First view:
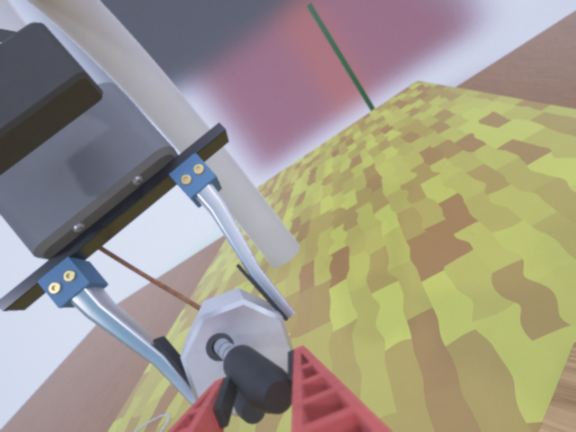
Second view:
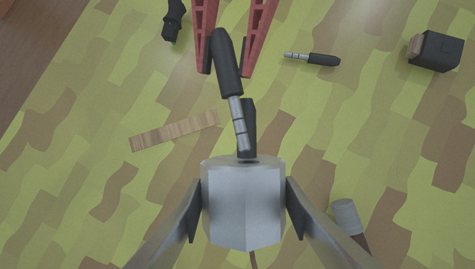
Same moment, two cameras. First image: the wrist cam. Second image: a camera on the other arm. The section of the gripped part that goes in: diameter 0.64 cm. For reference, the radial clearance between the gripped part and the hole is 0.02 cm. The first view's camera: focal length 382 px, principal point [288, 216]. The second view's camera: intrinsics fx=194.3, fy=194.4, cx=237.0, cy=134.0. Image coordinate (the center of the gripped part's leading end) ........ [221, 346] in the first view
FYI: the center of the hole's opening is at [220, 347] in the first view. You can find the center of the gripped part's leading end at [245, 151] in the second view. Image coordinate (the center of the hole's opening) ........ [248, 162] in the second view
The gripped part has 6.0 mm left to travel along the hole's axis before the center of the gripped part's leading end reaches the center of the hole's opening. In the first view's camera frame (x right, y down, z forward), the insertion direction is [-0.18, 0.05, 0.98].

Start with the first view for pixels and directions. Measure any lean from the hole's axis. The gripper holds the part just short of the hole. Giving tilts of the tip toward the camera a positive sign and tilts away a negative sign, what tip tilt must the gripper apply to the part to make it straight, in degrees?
+3°
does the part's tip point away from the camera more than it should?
yes
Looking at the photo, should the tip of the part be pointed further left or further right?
It should be pointed further right.
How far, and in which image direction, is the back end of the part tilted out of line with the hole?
12° to the right
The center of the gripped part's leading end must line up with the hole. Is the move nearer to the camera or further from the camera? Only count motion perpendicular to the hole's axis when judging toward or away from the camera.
further
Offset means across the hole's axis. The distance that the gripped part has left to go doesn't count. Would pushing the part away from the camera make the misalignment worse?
No
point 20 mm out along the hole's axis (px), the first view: [220, 362]
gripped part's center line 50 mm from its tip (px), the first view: [259, 380]
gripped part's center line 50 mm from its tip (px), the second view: [224, 59]
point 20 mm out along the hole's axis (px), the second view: [247, 124]
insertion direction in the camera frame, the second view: [0.02, 1.00, 0.05]
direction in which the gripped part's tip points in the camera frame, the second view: [0.22, 0.98, -0.04]
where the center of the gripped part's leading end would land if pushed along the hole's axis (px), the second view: [245, 162]
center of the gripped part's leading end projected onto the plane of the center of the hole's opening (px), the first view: [221, 342]
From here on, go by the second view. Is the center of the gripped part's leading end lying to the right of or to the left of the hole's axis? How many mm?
left, 1.6 mm
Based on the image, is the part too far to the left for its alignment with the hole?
Yes
